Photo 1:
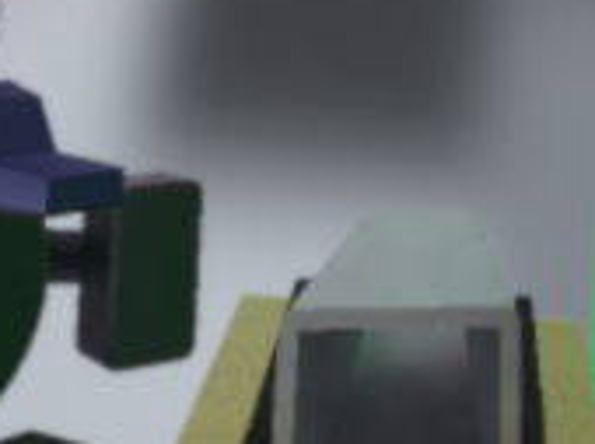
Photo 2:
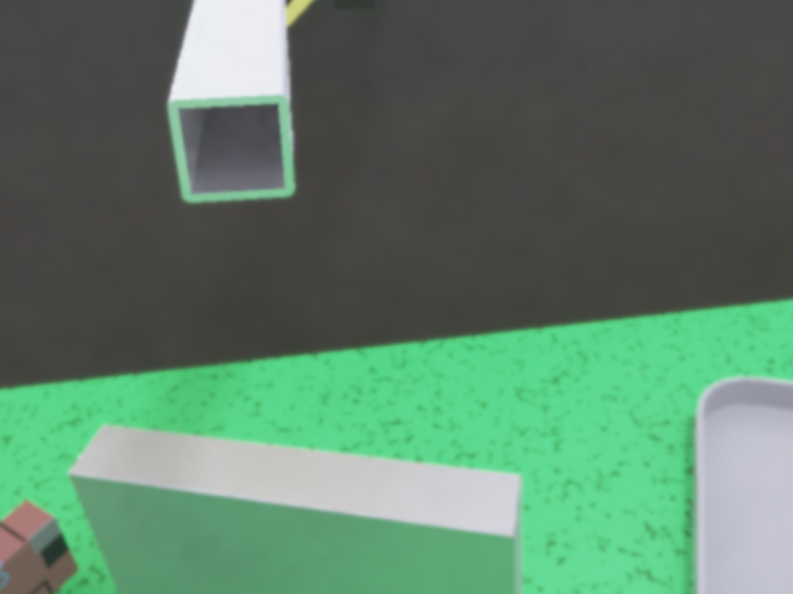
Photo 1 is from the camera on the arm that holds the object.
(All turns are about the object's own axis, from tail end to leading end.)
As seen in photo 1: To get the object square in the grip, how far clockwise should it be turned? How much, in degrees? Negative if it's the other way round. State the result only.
5
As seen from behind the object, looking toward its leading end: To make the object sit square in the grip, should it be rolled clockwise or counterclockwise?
Clockwise
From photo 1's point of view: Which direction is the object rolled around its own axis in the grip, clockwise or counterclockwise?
Counterclockwise
